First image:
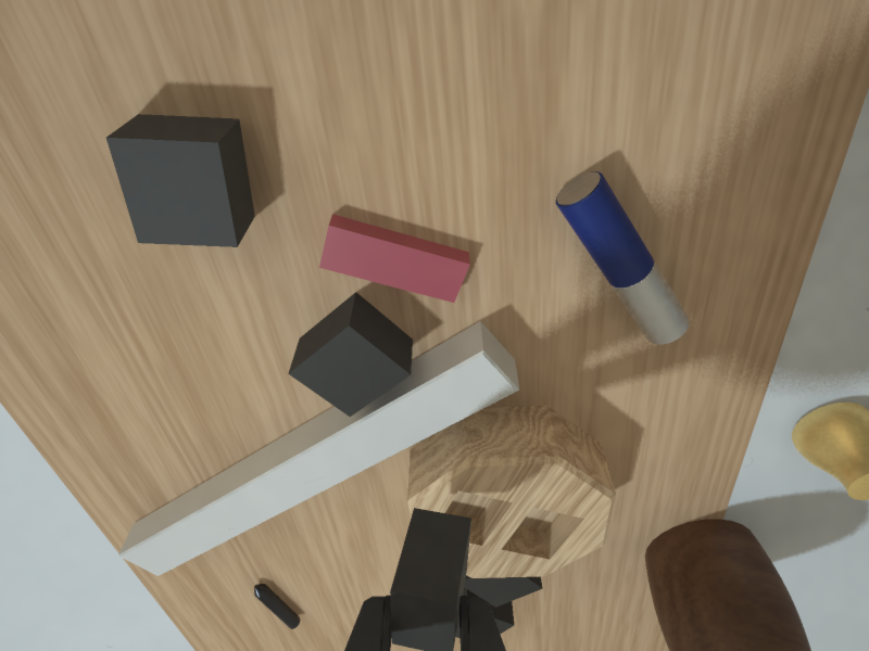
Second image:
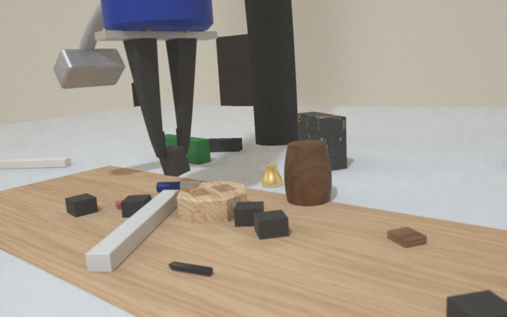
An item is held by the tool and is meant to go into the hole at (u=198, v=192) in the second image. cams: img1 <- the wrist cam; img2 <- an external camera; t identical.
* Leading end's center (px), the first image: (441, 539)
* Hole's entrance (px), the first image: (470, 519)
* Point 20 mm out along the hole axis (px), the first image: (474, 590)
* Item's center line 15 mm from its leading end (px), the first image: (428, 598)
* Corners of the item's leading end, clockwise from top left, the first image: (414, 507), (471, 518), (466, 570), (413, 559)
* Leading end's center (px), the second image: (177, 172)
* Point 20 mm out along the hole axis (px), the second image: (196, 168)
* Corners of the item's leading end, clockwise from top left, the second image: (164, 175), (177, 169), (190, 170), (177, 176)
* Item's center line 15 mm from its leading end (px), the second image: (172, 155)
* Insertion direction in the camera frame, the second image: [0.06, 0.98, 0.20]
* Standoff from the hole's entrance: 16.0 mm
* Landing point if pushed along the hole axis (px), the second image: (179, 191)
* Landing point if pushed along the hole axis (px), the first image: (441, 484)
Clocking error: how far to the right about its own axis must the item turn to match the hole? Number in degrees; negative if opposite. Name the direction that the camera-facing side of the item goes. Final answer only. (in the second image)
-18
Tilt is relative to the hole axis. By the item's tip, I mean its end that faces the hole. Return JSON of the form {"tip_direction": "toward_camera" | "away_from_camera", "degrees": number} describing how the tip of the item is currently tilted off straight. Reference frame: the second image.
{"tip_direction": "away_from_camera", "degrees": 3}
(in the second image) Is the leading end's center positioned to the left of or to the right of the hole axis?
Left
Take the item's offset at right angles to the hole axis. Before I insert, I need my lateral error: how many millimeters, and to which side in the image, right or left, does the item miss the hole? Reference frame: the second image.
15.8 mm, left
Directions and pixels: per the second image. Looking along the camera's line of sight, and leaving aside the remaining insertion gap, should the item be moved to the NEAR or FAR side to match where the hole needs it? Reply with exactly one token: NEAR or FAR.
NEAR
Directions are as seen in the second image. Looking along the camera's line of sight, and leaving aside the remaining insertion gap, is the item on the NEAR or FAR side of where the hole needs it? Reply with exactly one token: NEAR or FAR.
FAR
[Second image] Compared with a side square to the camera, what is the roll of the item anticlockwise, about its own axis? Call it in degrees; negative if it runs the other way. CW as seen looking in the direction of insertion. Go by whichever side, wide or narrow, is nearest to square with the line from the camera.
30
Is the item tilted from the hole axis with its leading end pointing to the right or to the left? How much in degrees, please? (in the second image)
12 deg right
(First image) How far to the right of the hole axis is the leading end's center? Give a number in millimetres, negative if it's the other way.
-7.7
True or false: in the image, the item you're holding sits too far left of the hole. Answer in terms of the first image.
True
